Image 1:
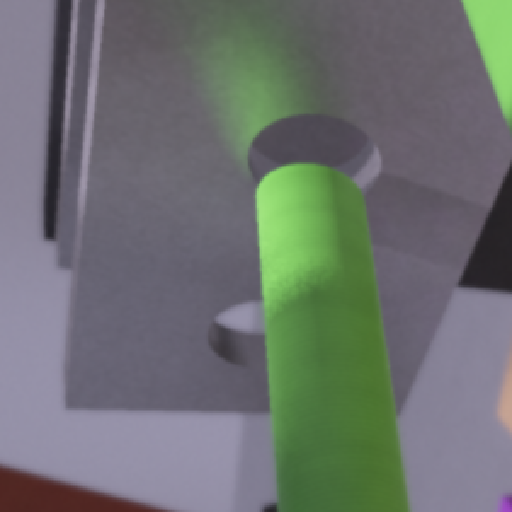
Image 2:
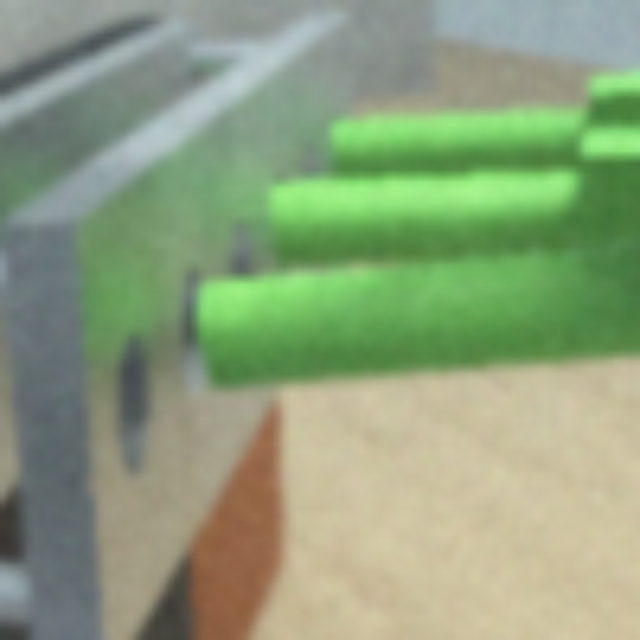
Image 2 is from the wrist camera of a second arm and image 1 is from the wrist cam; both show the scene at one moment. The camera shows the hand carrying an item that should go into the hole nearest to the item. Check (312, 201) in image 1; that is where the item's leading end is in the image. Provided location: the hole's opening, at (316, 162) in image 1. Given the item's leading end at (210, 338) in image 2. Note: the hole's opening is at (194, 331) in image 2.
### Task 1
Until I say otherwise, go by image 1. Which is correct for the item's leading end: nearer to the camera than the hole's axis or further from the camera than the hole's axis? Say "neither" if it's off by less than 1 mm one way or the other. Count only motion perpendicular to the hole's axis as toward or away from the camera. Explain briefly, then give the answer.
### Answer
Image 1: tip at (312, 201), hole at (316, 162)
Image 2: tip at (210, 338), hole at (194, 331)
Let g be the gap along the axis, d the offset away from image 1's camera, and s the offset to the right in image 1
s ≈ -1.2 mm
In image 1 it looks 3.9 mm out along the axis: 0.65 g + 0.76 d + 0.01 s = 3.9
In image 2 it looks 1.6 mm out along the axis: 0.98 g - 0.16 d + 0.11 s = 1.6
Solving: g = 2.3 mm, d = 3.2 mm
Answer: Further
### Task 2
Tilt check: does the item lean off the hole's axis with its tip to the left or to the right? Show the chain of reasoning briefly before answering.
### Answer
Tip at (312, 201)
30 mm back along its center line: (336, 425)
If it were straight, that would be at (361, 426)
The difference has a component of 24.5 px to the left
At about 12.12 px/mm, that's 24.5 / 12.12 = 2.0 mm
Its rear end leans asin(2.0 / 30) = 4° that way, so its tip points to the right
Answer: Right
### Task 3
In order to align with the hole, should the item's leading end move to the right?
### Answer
Yes
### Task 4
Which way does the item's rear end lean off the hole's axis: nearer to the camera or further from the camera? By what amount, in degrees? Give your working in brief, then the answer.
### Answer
Tip at (312, 201)
30 mm back along its center line: (336, 425)
If it were straight, that would be at (361, 426)
The difference has a component of 4.3 px nearer to the camera
At about 6.45 px/mm, that's 4.3 / 6.45 = 0.7 mm
Its rear end leans asin(0.7 / 30) = 1° that way, so its tip points further from the camera
Answer: 1° nearer
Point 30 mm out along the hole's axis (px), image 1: (367, 384)
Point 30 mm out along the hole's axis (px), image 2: (509, 325)
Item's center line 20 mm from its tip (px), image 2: (421, 320)
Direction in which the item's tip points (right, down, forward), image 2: [-0.95, 0.05, 0.31]
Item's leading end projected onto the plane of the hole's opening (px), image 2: (187, 338)
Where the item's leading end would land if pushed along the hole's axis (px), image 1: (308, 187)
